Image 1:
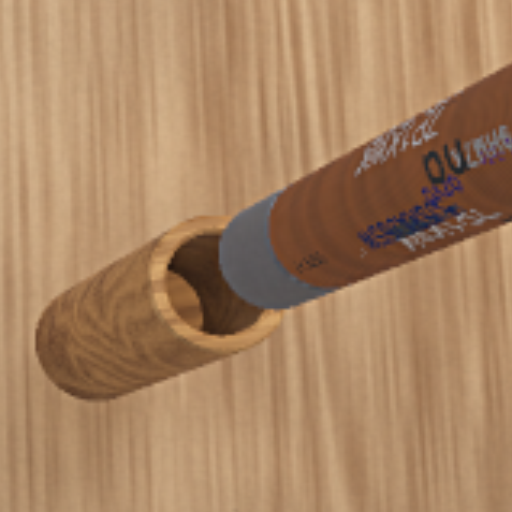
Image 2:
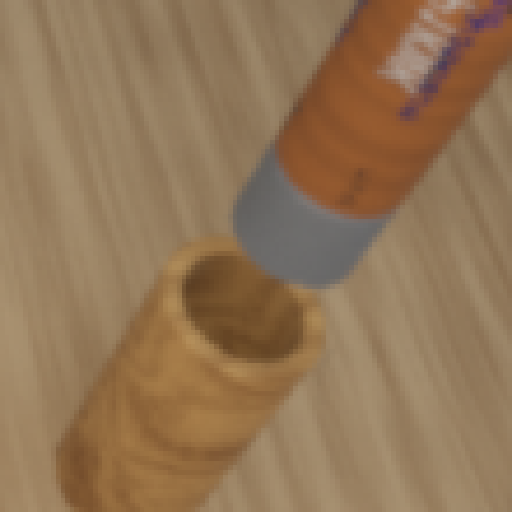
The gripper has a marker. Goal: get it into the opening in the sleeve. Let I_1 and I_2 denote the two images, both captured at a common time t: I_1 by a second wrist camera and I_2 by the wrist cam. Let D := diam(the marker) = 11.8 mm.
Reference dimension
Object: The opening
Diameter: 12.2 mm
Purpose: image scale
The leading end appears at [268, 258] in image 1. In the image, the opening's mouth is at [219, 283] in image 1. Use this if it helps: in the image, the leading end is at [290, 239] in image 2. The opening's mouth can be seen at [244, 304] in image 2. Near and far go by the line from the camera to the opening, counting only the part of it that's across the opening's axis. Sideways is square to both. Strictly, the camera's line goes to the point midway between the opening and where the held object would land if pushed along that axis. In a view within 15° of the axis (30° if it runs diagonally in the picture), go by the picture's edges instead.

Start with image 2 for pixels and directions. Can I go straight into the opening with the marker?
Yes. It's lined up and straight, so slide it straight in.
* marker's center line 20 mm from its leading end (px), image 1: [354, 218]
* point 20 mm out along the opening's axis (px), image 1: [294, 247]
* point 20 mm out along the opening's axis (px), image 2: [312, 204]
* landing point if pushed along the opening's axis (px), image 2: [244, 305]
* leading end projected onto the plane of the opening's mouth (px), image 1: [219, 282]
